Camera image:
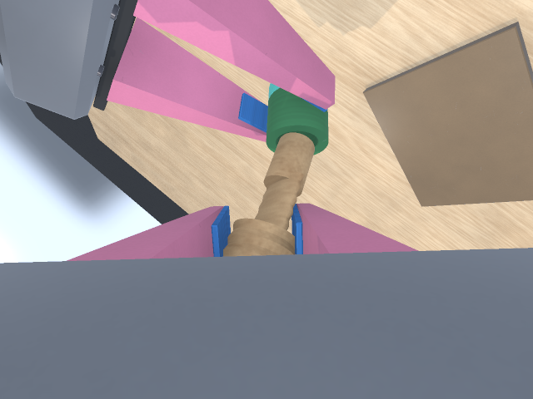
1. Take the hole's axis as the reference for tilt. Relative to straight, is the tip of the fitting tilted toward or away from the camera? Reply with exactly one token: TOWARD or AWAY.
AWAY

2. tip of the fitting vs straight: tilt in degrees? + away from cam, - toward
+9°

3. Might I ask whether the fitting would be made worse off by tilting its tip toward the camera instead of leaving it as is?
No

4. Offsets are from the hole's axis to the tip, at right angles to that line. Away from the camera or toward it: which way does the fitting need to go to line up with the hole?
away

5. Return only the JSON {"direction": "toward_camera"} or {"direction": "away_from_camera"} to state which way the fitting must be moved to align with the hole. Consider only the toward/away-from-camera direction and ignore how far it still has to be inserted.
{"direction": "away_from_camera"}

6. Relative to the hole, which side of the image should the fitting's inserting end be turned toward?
Left

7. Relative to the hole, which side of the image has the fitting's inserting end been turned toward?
Right
